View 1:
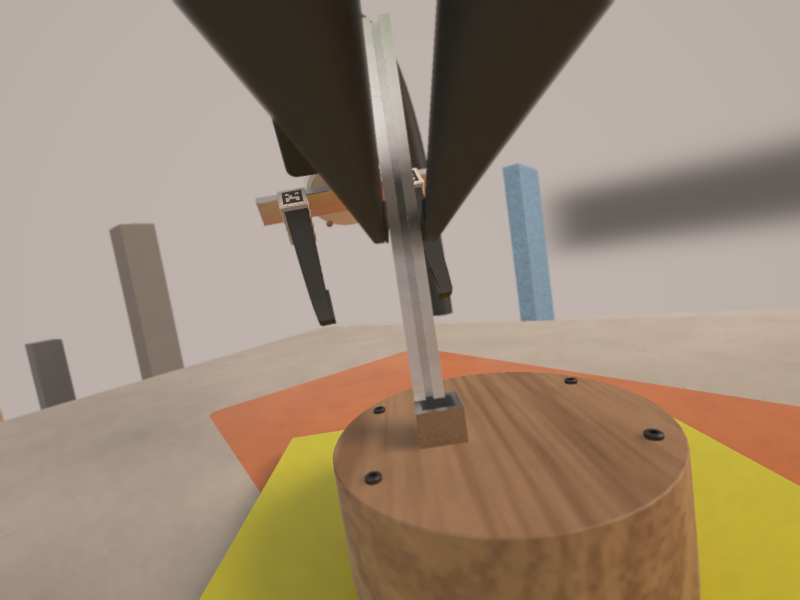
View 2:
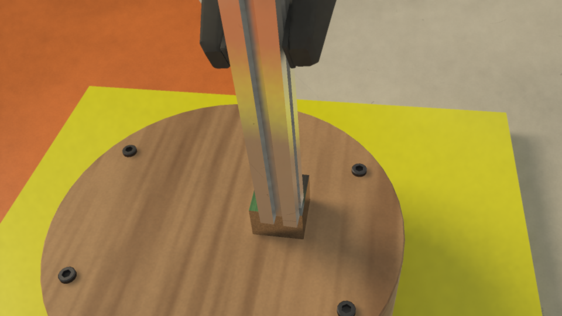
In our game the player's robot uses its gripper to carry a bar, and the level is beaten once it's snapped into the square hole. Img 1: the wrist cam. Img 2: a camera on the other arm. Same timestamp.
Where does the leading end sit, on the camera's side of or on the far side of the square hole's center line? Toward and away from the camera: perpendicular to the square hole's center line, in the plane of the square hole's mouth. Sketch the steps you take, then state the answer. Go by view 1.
View 1: leading end at (429, 394), square hole at (436, 402)
View 2: leading end at (282, 209), square hole at (279, 192)
Let g be the gap along the axis, d the offset away from view 1's camera, and s the offset to the right in view 1
s ≈ -2.2 mm
In view 1 it looks 2.7 mm out along the axis: 0.93 g + 0.36 d = 2.7
In view 2 it looks -4.8 mm out along the axis: 0.64 g - 0.73 d + 0.23 s = -4.8
Solving: g = 0.5 mm, d = 6.3 mm
Answer: Far side
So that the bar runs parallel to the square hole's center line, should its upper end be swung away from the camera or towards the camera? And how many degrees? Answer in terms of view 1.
Towards, 4 degrees
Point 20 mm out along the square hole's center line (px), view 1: (428, 341)
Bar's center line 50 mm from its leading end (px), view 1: (407, 248)
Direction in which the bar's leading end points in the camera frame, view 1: [0.15, 0.99, 0.03]
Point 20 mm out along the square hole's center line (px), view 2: (274, 142)
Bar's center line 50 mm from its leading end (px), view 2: (264, 69)
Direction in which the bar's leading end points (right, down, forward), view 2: [0.07, 0.64, 0.77]
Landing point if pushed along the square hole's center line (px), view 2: (282, 210)
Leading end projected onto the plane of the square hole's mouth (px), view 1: (429, 396)
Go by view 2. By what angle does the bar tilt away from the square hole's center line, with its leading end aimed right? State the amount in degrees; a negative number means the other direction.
1
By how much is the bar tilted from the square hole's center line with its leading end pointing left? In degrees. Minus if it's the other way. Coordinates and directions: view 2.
-1
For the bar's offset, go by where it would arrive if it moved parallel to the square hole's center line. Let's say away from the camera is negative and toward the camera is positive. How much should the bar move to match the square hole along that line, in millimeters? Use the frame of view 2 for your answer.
-6.7 mm
